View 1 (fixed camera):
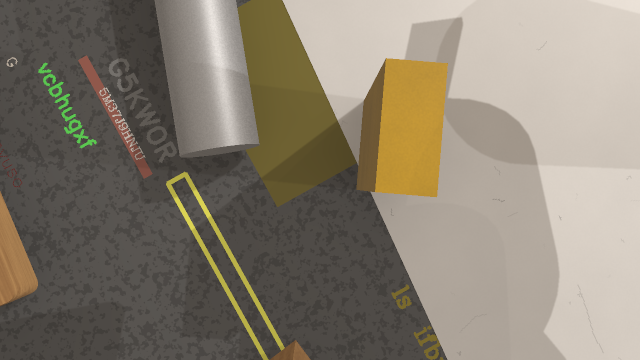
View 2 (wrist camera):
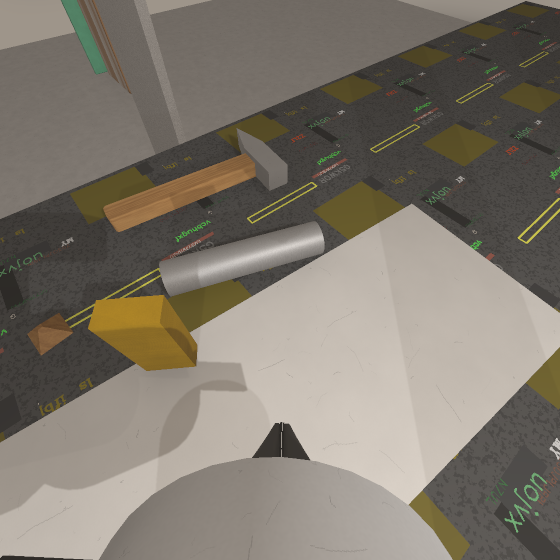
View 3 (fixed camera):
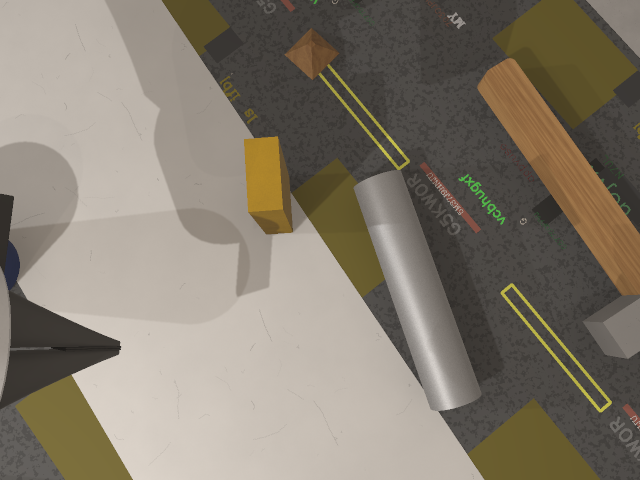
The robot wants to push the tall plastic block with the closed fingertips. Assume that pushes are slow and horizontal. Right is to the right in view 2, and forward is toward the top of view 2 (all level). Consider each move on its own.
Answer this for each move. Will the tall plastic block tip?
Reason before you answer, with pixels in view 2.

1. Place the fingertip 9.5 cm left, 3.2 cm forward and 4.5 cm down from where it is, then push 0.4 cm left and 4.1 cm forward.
Center of mass: (153, 338)
Path: (131, 387) to (141, 327)
The push is 6.6 cm up, and the edge of the base is 1.0 cm past the center of mass.
Tipping takes table friction over about 0.2, and most tables have more.
Answer: Yes

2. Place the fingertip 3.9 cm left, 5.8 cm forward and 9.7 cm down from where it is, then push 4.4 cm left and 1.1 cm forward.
Center of mass: (153, 338)
Path: (234, 369) to (183, 356)
The push is 1.3 cm up, and the edge of the base is 2.4 cm past the center of mass.
Tipping takes table friction over about 1.8, and most tables have less.
Answer: No
